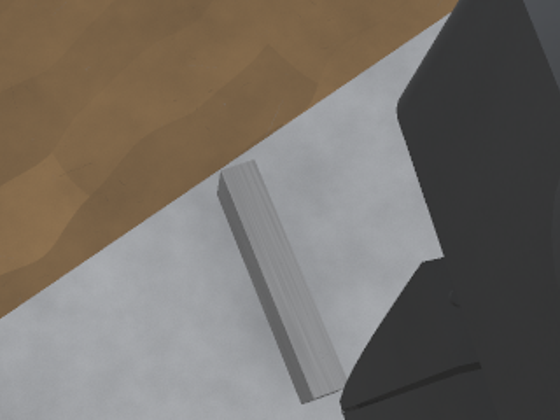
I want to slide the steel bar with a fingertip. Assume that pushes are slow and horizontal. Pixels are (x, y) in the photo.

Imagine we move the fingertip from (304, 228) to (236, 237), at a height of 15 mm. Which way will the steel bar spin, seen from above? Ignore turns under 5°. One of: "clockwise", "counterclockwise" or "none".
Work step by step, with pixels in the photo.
In the photo, it goes mostly left.
The center of mass is at (278, 282).
The push's line passes above the center of mass.
Pushing left, above the center of mass, turns it counterclockwise.
Answer: counterclockwise
